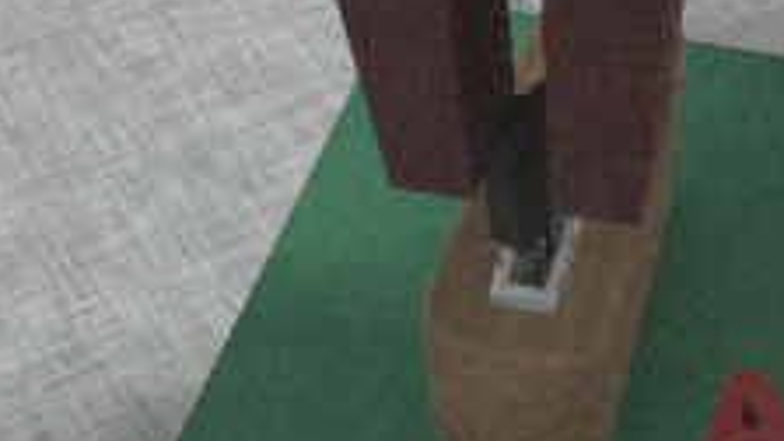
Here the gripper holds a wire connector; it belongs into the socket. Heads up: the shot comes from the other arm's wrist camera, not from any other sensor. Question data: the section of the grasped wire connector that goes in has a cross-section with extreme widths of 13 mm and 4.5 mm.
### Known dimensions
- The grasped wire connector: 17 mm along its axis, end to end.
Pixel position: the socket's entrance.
(539, 244)

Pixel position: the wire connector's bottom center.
(538, 214)

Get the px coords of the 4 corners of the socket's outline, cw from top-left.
(533, 202), (570, 209), (545, 289), (505, 282)

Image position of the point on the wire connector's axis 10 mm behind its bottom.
(534, 157)

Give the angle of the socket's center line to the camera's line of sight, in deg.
41°

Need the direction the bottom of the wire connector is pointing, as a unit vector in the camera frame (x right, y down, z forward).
[-0.01, 0.59, 0.80]

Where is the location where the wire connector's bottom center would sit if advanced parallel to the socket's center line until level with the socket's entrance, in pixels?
(538, 230)

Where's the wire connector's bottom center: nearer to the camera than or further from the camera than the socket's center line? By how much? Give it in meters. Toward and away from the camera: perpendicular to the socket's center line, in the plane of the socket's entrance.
further, 0.002 m

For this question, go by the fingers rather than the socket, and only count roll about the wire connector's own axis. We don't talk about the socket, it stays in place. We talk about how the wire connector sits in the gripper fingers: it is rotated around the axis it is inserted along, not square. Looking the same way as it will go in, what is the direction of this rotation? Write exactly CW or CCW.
CW

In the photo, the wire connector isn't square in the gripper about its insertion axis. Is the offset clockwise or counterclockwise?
Clockwise

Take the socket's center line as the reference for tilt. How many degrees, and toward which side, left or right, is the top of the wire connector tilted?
2 degrees, left

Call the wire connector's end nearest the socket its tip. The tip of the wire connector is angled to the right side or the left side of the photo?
It is angled to the right side.

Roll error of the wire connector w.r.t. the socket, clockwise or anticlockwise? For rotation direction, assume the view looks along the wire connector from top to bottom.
clockwise

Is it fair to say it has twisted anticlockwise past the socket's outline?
No
